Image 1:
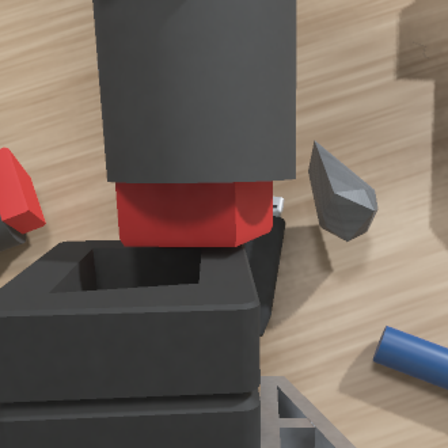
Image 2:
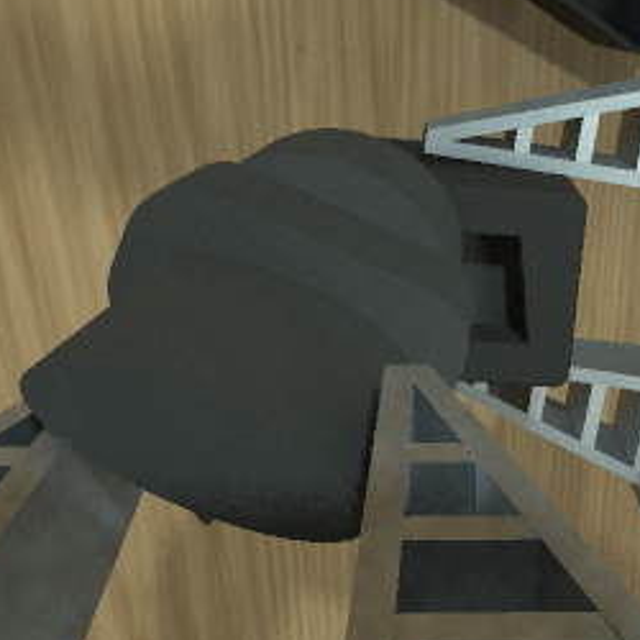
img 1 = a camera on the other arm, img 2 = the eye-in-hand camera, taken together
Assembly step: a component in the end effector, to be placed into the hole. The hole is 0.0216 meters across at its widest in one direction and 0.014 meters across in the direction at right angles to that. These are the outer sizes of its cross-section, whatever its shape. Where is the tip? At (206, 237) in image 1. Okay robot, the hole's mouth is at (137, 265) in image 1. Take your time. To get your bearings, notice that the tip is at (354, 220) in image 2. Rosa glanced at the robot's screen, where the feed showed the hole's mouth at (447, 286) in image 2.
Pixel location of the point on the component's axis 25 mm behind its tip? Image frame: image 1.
(199, 29)

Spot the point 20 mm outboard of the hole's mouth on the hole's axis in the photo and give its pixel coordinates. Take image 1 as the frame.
(122, 71)

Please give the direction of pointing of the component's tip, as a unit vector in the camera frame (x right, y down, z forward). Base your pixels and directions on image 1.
[0.01, 0.96, 0.28]

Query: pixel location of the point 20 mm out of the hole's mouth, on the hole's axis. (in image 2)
(449, 335)

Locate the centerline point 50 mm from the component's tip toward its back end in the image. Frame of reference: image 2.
(268, 349)

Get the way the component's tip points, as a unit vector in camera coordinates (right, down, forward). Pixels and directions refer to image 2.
[0.03, -0.28, 0.96]

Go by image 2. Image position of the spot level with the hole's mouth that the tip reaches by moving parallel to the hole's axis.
(355, 219)

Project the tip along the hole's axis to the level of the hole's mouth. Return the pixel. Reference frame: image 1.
(206, 243)

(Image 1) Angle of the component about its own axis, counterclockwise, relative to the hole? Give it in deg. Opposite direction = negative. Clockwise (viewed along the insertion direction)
-20

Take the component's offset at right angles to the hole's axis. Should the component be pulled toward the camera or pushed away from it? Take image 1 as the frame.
pulled

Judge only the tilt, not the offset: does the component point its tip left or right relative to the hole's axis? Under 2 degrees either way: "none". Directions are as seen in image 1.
none

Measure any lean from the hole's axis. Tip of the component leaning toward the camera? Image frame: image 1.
Yes
